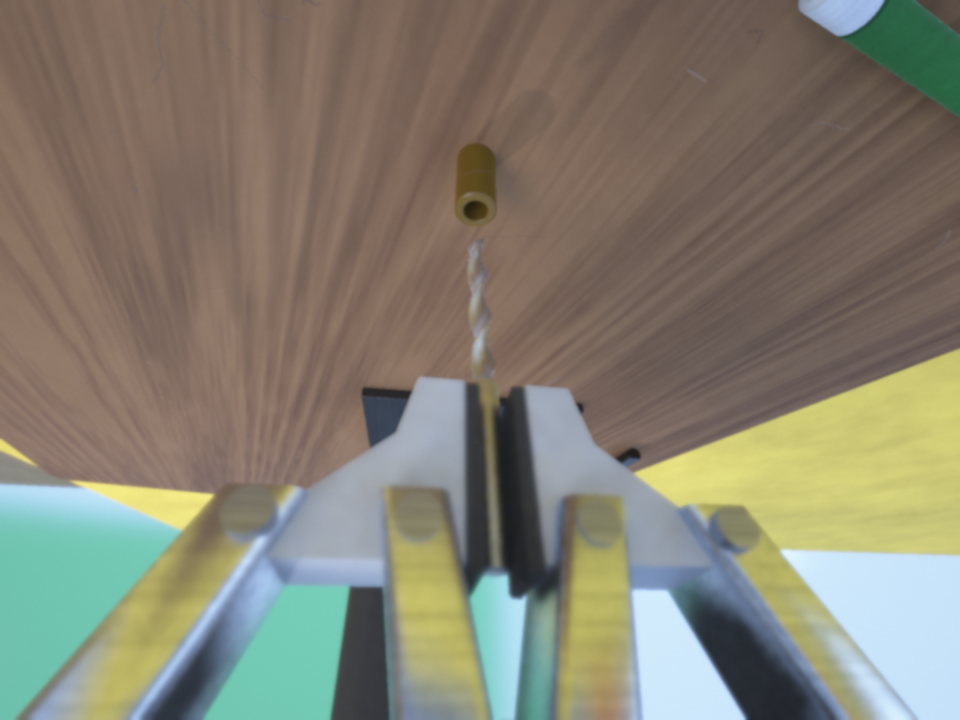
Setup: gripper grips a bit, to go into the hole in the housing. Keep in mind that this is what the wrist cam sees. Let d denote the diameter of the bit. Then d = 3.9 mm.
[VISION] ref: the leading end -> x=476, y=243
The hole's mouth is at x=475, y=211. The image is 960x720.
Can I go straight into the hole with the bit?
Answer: Not yet. Tilt the bit's rear end 3° left and 5° away from the camera, pivoting on its leading end. Shift the bit 1.5 mm away from the camera. Then push it straight in.
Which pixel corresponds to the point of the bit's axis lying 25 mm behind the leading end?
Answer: x=482, y=348
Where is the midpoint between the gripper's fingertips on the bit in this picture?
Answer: x=489, y=403
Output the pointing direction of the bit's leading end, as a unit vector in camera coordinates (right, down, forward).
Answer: [-0.04, -0.81, 0.59]
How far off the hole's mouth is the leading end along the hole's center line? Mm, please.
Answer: 10.9 mm
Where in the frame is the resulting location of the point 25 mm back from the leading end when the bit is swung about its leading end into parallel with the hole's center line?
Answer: x=475, y=356
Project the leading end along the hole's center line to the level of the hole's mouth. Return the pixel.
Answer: x=476, y=205
